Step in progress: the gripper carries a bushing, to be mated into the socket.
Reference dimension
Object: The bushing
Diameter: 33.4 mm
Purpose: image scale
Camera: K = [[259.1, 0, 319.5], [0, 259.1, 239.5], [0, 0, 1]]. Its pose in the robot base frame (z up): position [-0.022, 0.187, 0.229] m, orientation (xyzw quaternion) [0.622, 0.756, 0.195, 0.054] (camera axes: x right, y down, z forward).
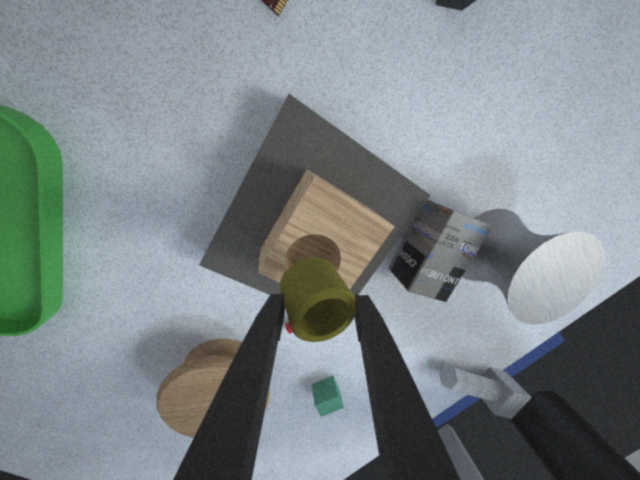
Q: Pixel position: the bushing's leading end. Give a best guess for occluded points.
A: (309, 282)
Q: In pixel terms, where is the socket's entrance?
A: (313, 260)
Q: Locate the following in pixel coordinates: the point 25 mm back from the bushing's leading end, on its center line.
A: (324, 314)
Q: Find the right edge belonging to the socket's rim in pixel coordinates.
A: (340, 253)
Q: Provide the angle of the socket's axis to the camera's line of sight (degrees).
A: 27°
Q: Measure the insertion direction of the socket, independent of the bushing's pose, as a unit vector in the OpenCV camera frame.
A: [-0.16, -0.36, 0.92]
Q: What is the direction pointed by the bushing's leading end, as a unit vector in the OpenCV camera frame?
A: [-0.33, -0.47, 0.82]
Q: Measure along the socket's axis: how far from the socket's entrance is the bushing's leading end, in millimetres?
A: 24.5 mm
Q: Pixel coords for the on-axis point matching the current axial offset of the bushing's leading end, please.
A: (319, 280)
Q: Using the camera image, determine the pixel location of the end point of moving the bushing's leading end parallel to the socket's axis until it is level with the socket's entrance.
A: (304, 263)
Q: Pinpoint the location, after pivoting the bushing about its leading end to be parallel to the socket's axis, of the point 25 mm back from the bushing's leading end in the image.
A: (315, 310)
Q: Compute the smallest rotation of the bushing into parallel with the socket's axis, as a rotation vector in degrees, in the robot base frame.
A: [11, -5, 0]
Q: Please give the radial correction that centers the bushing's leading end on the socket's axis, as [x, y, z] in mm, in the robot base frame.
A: [-2.5, 5.3, 0.0]
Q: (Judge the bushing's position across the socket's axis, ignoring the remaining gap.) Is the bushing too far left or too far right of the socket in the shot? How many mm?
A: Left, 5.9 mm
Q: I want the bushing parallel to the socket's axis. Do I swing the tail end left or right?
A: Left
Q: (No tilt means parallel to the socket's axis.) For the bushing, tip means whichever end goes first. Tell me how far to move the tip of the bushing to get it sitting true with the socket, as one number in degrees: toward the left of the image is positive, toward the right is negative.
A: -8°
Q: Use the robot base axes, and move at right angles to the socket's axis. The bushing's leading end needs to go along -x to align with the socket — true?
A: Yes
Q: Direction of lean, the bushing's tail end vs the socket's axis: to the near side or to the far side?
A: Far side
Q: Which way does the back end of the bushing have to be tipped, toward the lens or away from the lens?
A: Toward the lens
